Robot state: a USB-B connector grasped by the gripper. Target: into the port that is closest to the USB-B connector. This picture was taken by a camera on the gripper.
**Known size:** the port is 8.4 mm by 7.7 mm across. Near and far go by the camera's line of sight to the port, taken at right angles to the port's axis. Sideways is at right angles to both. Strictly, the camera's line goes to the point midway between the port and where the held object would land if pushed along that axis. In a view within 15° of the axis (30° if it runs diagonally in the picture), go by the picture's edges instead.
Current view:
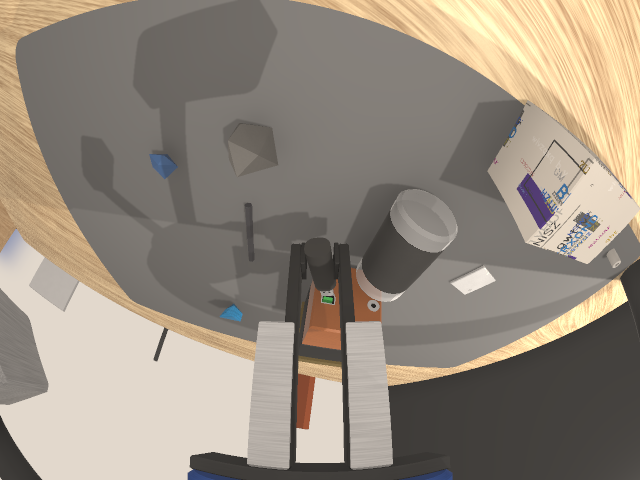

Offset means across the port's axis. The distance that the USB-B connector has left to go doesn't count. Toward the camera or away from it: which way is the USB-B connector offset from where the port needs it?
Away

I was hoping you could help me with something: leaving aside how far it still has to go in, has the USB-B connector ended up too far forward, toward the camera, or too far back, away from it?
back

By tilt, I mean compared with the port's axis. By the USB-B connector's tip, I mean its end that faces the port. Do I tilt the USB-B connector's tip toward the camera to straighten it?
Yes.

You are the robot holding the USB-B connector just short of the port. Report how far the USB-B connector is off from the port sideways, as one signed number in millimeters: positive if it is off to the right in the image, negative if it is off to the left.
-3 mm

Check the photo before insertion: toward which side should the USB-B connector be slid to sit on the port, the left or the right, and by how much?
The right, 3 mm

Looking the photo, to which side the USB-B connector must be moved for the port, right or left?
Right

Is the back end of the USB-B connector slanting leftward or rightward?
It slants leftward.

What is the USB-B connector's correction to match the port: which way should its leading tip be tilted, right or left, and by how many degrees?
Left, 16 degrees

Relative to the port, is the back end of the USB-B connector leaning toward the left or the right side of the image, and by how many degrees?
Toward the left side, 16 degrees
